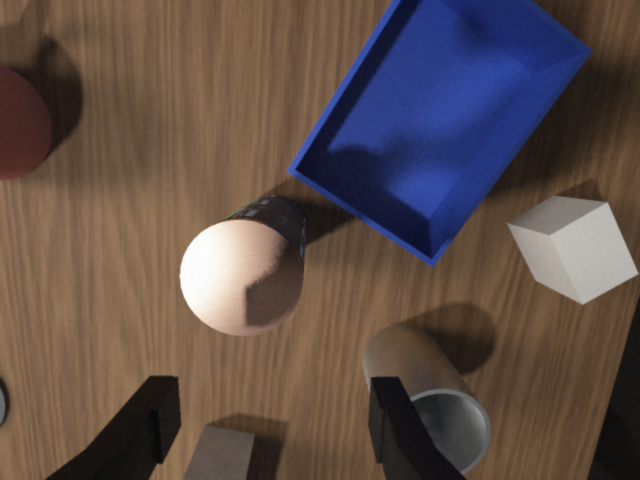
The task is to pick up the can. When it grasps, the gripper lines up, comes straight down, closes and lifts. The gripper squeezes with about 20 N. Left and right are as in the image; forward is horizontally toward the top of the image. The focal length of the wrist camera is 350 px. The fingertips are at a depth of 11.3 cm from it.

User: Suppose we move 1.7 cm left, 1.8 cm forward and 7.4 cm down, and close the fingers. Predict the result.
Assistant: It's held firmly, and lifts cleanly.

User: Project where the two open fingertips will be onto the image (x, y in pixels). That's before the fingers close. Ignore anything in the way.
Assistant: (195, 276) and (313, 278)

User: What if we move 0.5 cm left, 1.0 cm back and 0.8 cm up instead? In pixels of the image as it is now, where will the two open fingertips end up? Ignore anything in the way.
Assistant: (156, 446) and (355, 446)

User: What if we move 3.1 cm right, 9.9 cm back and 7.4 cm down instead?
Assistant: (293, 465) and (395, 465)
